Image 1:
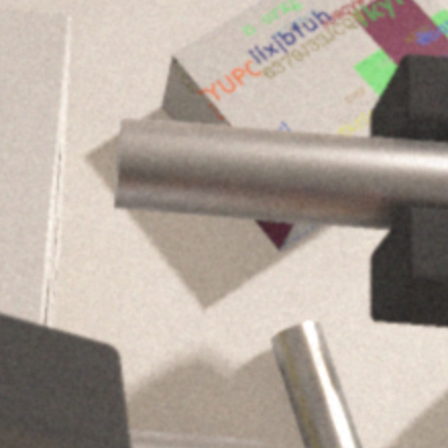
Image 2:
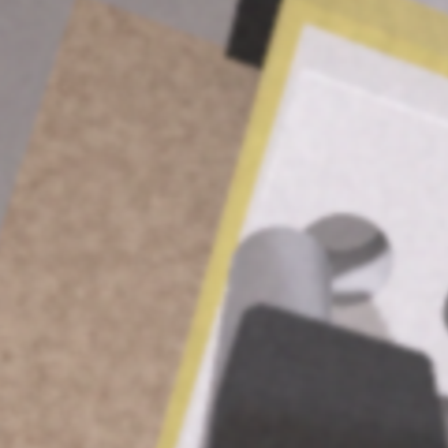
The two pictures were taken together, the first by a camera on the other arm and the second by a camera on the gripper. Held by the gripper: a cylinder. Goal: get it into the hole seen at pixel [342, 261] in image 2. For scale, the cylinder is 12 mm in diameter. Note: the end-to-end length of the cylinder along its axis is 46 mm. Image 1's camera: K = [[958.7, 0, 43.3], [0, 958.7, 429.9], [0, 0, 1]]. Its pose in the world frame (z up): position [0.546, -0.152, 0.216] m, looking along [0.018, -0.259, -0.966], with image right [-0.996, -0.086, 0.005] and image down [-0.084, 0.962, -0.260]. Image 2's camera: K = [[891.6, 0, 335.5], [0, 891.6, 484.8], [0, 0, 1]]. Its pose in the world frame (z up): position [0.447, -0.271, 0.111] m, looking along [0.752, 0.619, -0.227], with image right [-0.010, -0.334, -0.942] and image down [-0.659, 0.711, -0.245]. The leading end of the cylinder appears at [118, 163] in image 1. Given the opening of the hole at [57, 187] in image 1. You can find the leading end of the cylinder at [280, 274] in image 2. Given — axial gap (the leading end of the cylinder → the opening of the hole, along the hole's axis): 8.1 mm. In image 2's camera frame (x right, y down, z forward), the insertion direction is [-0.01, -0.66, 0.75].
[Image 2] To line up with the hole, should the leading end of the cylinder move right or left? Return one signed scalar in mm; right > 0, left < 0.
7.4
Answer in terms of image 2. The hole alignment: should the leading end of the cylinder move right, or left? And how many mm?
right, 7.4 mm
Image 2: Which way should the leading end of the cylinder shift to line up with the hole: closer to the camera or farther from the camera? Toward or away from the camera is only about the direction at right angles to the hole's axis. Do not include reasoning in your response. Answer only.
farther
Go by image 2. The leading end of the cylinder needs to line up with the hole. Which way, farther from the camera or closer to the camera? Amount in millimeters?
farther, 2.4 mm
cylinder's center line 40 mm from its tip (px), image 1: [411, 186]
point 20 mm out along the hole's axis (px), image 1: [195, 198]
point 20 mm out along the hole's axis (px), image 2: [345, 348]
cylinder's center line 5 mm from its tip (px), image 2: [279, 295]
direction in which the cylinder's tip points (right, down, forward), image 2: [-0.01, -0.66, 0.75]
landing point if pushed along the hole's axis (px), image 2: [283, 242]
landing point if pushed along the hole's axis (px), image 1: [58, 158]
